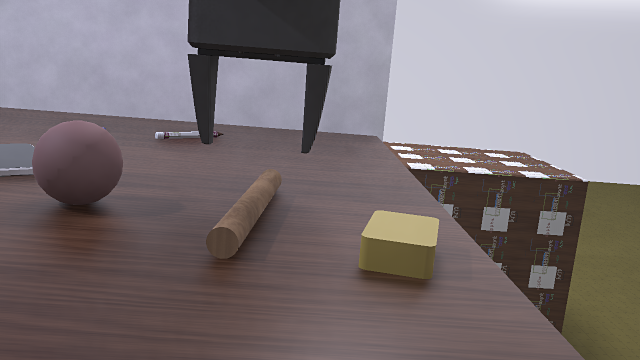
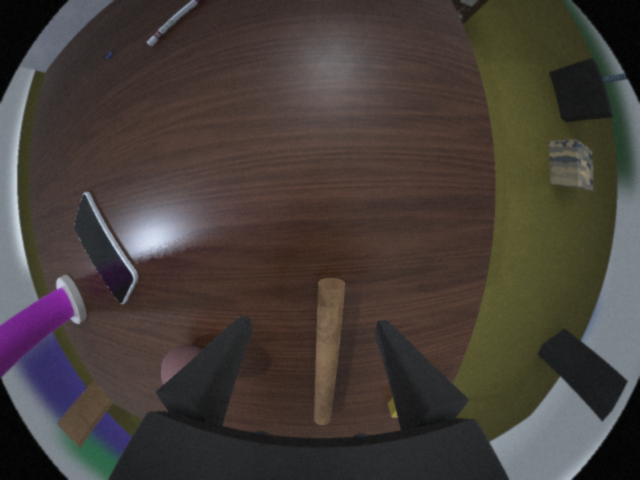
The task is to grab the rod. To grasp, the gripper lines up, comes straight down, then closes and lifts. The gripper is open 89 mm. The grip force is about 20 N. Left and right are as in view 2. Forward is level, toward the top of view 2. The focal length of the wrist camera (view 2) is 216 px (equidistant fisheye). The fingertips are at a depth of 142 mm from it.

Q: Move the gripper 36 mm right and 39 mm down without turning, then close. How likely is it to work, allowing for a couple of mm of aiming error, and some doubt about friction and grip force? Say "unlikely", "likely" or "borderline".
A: likely
